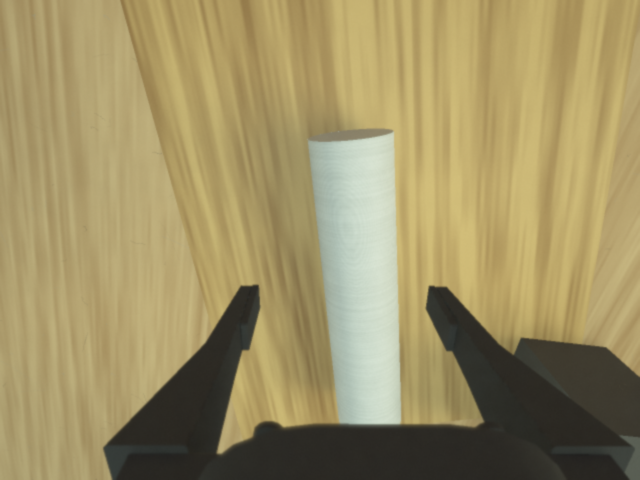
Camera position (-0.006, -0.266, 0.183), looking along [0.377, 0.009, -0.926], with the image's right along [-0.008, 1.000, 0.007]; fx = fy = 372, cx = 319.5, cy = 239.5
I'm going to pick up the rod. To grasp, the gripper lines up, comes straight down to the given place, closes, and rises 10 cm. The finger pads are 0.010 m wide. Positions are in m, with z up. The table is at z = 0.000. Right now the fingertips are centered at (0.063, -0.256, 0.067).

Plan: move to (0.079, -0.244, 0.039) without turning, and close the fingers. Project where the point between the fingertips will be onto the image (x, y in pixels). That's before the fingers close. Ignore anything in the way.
(364, 296)

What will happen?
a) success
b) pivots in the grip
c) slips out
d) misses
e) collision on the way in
d
